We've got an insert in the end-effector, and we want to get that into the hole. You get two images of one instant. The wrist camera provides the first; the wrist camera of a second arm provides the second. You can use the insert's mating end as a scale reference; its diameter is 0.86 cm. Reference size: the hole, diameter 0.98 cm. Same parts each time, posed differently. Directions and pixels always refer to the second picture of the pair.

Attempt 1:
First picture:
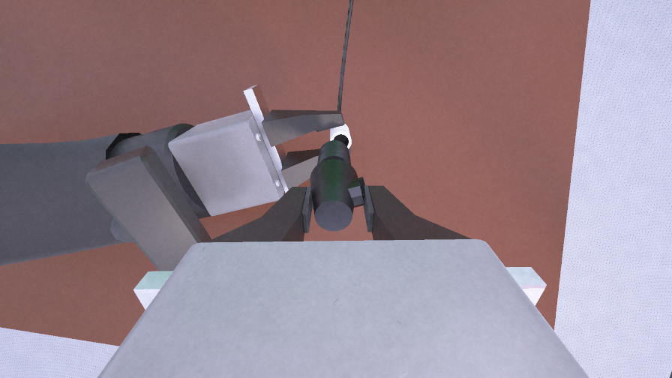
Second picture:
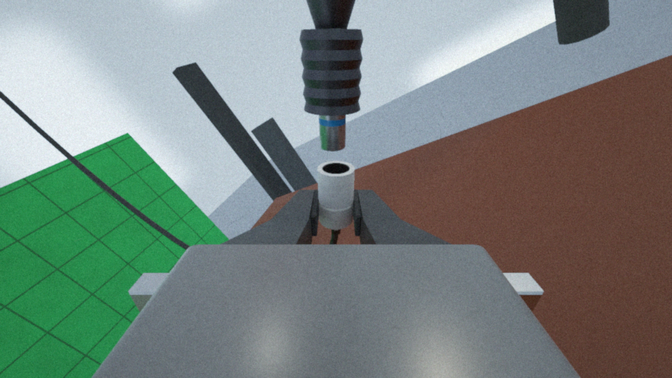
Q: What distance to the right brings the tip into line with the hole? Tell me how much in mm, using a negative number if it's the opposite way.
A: 1.1

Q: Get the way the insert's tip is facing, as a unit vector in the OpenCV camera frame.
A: [0.00, 0.86, 0.51]

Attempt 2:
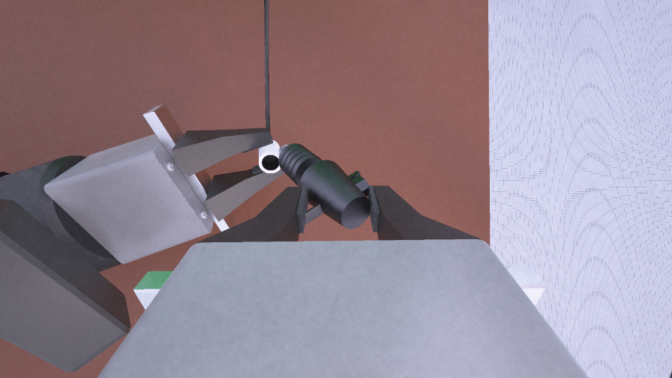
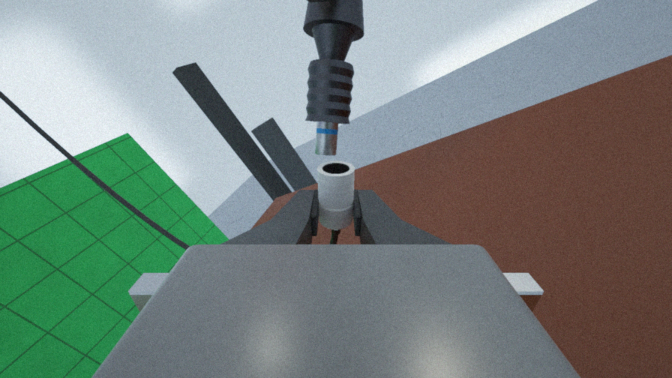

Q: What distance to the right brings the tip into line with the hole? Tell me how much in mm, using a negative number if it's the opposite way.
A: 4.0

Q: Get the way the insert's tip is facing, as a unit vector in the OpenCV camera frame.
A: [-0.08, 0.97, 0.22]

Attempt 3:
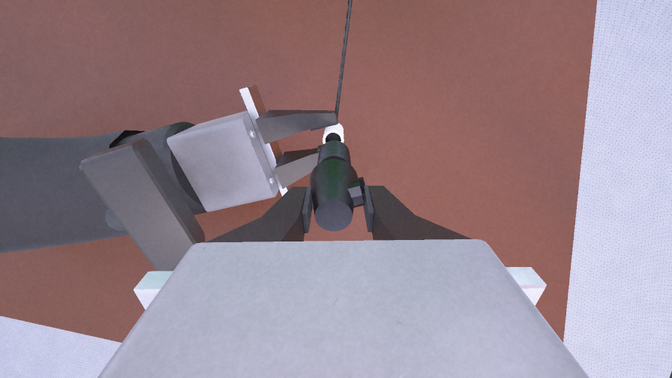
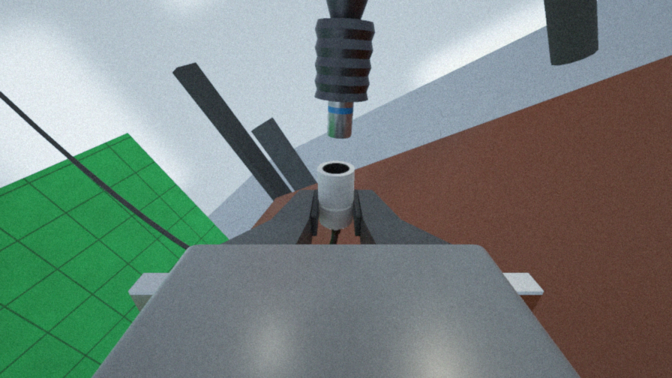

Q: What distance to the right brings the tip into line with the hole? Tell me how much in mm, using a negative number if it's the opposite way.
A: -1.1

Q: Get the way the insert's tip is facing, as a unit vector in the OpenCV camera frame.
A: [-0.05, 0.88, 0.47]

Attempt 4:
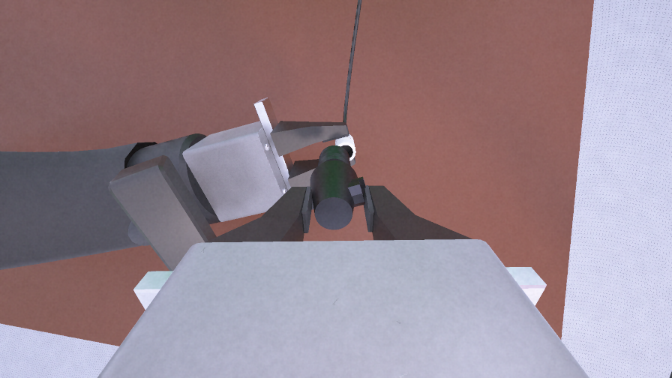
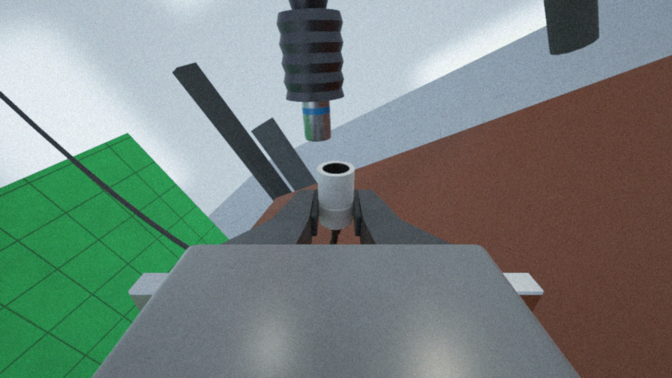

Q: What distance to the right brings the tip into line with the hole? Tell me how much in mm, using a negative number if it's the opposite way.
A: 6.0

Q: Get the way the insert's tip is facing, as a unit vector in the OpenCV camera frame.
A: [0.04, 0.88, 0.48]

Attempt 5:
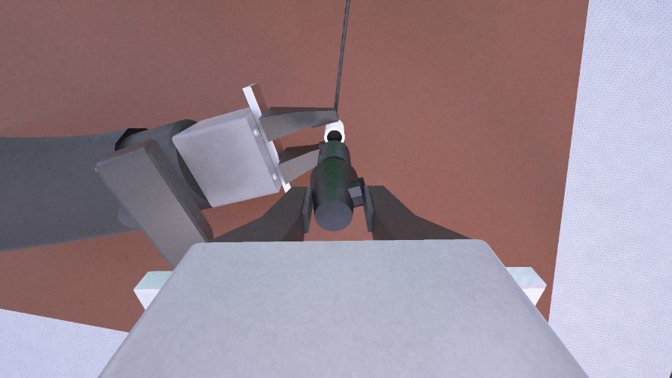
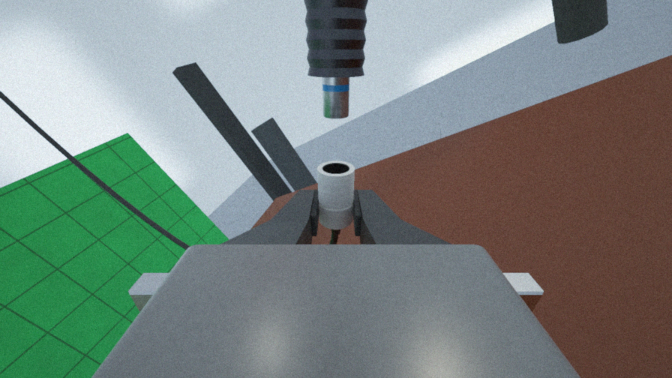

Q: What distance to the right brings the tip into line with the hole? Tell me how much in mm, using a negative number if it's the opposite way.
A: 0.0

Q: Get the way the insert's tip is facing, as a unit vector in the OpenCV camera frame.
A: [0.00, 0.88, 0.48]

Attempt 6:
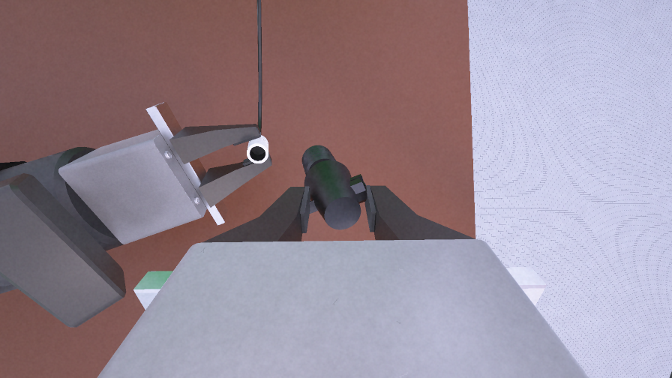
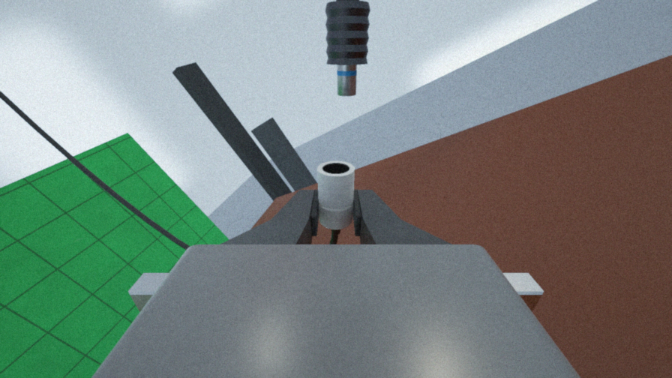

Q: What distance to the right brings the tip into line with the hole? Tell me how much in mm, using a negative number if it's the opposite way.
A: -4.0

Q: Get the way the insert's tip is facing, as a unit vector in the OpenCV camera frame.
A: [0.01, 0.87, 0.49]
